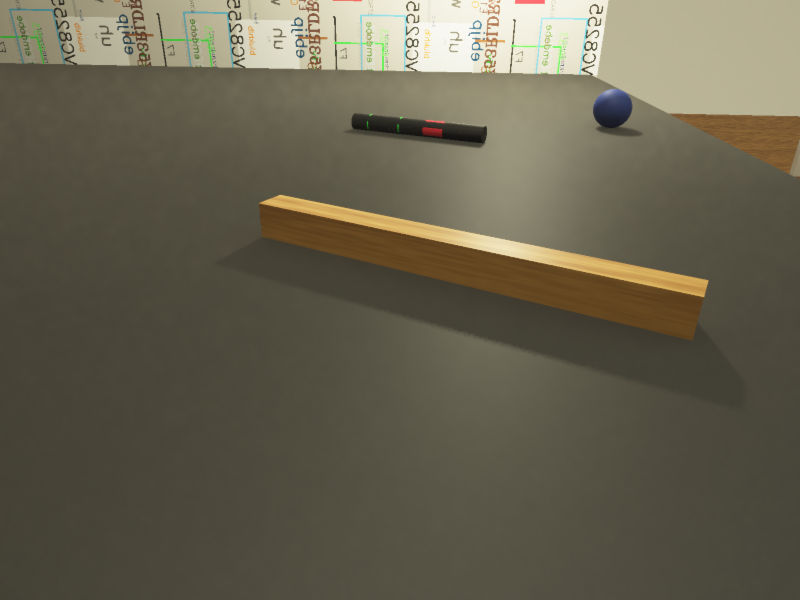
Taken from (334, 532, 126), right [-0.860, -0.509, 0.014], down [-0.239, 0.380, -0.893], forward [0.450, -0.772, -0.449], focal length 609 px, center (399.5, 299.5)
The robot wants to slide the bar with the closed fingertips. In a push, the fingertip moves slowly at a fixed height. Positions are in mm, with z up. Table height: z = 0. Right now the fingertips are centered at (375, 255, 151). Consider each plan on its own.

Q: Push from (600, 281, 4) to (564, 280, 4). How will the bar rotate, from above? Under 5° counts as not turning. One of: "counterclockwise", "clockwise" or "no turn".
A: no turn

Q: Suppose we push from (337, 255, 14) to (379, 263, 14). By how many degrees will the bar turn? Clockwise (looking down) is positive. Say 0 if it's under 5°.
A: 0
